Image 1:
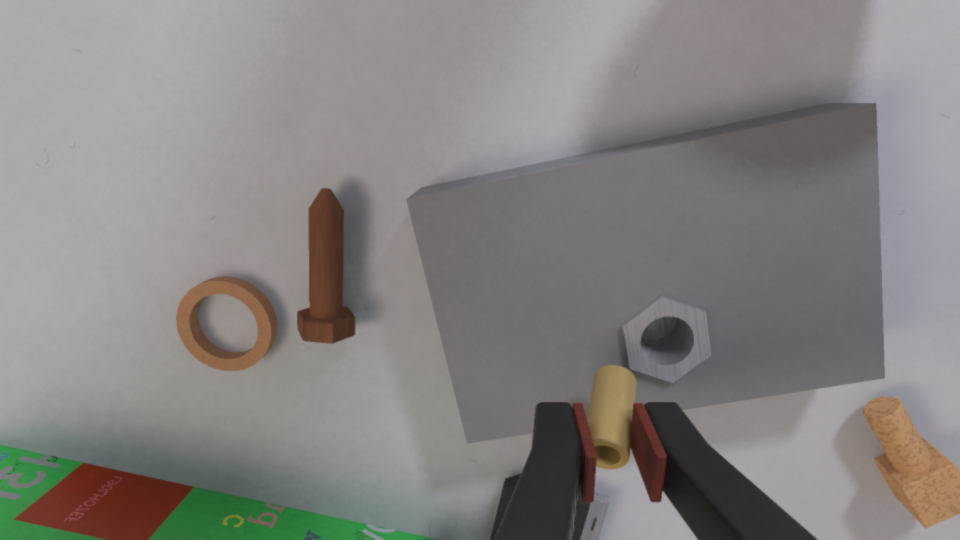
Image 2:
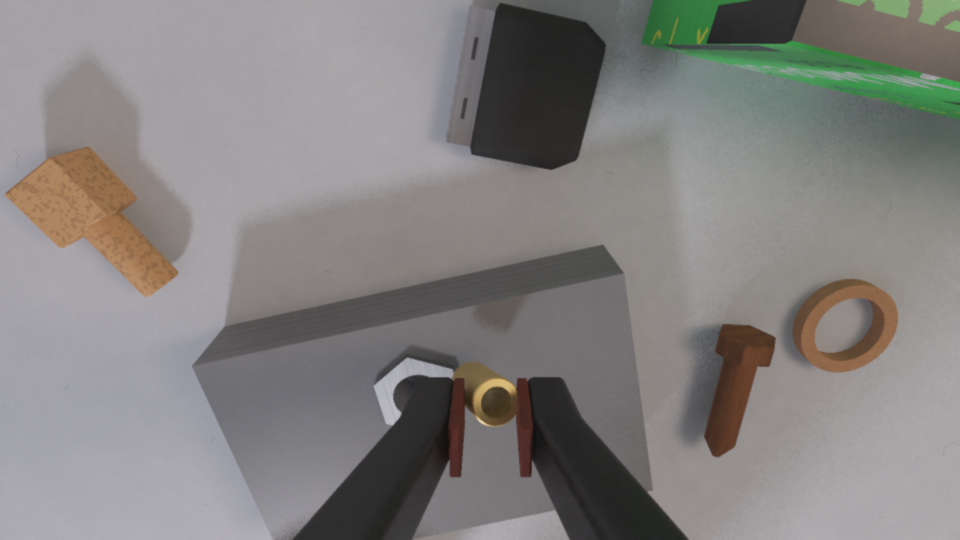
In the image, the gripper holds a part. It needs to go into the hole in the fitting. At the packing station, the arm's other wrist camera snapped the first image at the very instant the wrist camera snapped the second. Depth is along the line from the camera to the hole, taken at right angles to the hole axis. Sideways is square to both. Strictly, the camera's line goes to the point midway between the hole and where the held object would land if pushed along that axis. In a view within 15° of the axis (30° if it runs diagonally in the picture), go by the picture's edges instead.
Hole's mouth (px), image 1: (667,341)
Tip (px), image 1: (614,380)
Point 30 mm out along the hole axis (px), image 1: (698,392)
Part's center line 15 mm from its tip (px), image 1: (609,424)
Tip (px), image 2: (472,382)
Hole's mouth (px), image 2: (418,397)
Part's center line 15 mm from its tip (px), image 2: (486,393)
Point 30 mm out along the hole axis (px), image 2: (411,469)
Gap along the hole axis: 7.1 mm
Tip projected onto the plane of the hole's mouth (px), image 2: (471,368)
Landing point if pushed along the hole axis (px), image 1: (611,368)
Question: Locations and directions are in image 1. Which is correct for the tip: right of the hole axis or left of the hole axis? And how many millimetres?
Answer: 17.0 mm left
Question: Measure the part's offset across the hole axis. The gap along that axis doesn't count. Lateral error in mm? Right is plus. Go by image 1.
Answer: -17.0 mm
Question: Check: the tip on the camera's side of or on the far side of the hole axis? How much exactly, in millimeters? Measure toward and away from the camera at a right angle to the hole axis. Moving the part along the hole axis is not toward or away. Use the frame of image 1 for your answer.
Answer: 1.2 mm to the far side
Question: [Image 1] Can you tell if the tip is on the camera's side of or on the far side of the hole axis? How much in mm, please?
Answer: 1.2 mm to the far side
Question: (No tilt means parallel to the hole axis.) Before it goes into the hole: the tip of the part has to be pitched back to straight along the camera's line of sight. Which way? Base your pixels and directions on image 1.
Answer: Away from the lens
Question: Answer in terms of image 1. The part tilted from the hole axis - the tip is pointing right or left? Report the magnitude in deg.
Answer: 20° right
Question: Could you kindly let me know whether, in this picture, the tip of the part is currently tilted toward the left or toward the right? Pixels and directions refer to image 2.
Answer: The tip is tilted toward the left.
